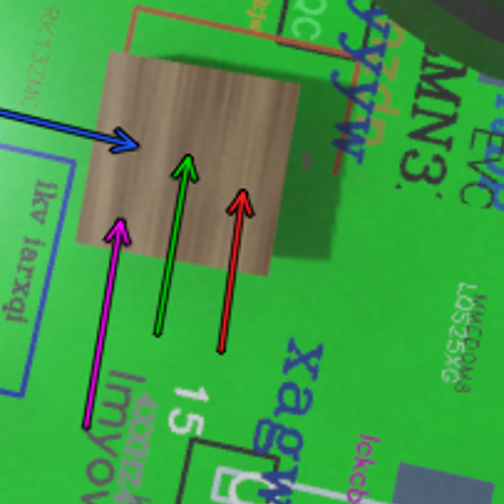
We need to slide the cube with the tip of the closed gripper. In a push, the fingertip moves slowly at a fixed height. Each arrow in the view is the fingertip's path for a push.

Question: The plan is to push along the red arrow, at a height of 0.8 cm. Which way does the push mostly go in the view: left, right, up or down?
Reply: up

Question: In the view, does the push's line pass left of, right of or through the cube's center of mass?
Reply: Right of it

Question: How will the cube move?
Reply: It slides, and turns counterclockwise by about 25° (seen from above).
